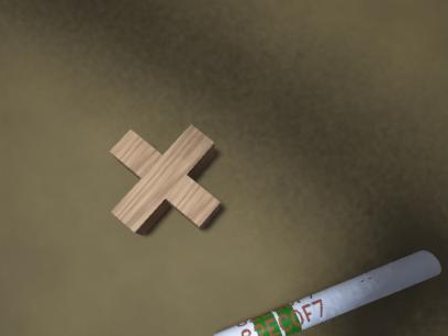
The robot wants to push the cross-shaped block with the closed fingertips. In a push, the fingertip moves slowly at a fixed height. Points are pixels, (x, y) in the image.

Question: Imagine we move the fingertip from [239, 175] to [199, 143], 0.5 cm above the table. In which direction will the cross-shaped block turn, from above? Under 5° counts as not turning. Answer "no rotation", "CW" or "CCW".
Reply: CCW
